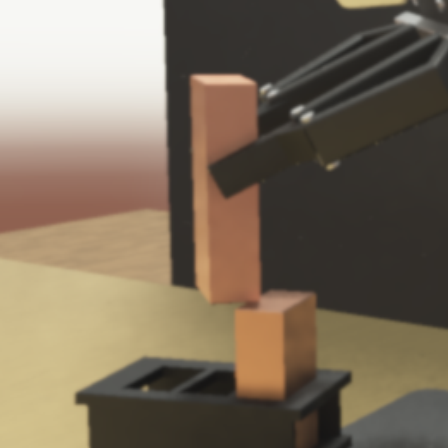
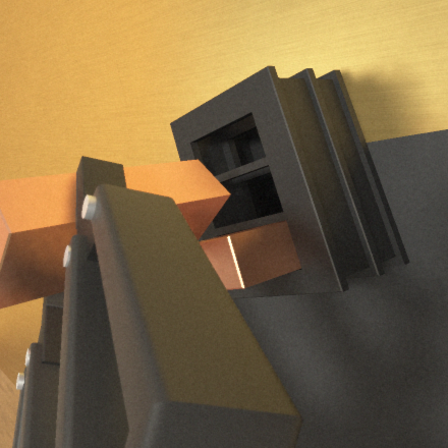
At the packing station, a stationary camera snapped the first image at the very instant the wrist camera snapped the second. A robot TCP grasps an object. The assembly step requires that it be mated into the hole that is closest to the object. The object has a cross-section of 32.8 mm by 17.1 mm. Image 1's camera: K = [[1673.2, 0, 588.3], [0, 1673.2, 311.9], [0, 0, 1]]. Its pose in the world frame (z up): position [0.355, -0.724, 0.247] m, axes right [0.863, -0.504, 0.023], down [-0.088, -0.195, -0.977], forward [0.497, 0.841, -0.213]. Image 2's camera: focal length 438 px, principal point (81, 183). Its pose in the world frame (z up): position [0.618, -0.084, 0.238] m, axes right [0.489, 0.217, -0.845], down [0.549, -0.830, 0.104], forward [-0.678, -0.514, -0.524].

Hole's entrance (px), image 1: (221, 382)
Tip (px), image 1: (227, 294)
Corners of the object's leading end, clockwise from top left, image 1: (197, 286), (243, 284), (258, 301), (211, 304)
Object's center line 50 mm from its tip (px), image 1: (224, 152)
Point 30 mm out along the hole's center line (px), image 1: (219, 299)
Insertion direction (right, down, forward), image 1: [-0.02, 0.98, 0.21]
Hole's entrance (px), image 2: (239, 199)
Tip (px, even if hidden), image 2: (192, 210)
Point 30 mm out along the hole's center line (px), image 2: (185, 209)
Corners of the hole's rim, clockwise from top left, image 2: (203, 188), (268, 164), (283, 211), (214, 228)
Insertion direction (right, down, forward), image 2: [0.85, -0.10, 0.52]
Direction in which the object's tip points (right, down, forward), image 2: [0.85, -0.10, 0.52]
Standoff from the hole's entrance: 31.2 mm
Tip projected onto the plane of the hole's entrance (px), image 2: (249, 199)
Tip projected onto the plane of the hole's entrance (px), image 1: (229, 379)
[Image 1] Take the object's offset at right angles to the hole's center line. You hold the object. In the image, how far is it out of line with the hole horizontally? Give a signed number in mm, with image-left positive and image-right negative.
-2.9 mm
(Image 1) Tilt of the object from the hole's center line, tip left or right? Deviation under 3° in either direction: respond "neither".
neither
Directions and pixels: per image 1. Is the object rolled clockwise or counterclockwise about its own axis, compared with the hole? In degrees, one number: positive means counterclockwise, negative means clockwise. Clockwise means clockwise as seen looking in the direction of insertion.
31
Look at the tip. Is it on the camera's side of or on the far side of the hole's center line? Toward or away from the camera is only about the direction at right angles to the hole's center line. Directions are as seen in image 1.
Far side
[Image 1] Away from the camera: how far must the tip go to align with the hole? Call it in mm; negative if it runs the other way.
-3.4
